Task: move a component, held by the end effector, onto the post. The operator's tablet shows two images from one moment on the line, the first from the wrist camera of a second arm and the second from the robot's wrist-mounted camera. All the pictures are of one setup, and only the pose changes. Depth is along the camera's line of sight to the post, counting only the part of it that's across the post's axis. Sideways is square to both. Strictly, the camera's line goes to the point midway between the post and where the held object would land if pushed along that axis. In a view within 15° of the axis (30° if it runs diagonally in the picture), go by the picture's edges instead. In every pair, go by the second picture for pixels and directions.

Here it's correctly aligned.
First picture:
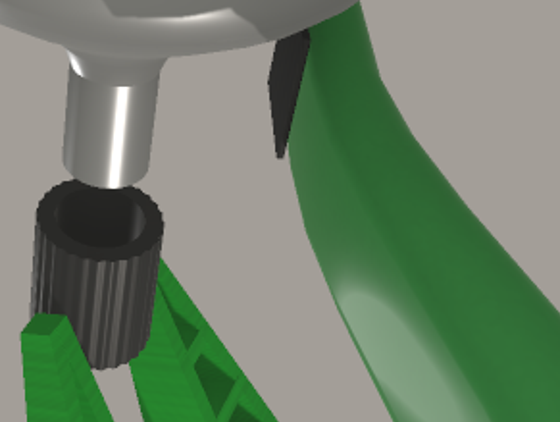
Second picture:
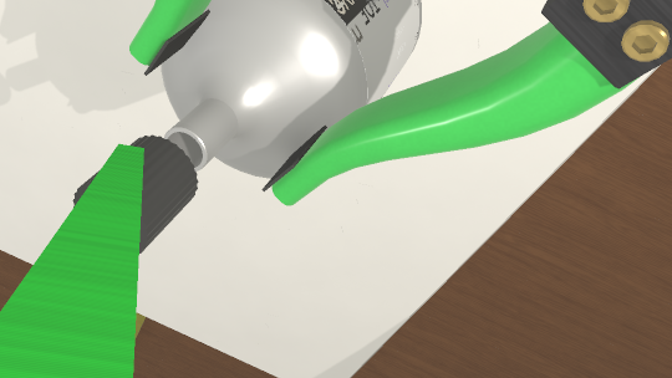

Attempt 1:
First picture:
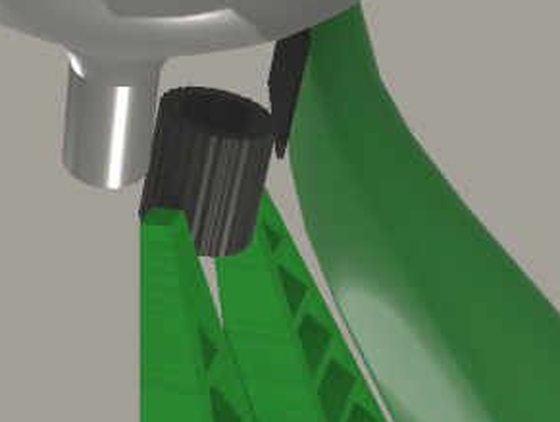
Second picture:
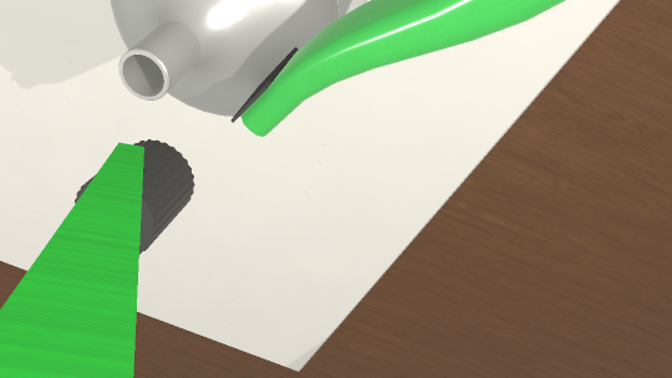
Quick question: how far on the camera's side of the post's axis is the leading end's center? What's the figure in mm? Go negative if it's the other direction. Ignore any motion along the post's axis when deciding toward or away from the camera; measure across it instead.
-17.2
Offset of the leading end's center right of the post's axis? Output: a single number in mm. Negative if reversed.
17.2
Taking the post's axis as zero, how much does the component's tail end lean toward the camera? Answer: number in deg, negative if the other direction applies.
8
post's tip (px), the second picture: (143, 75)
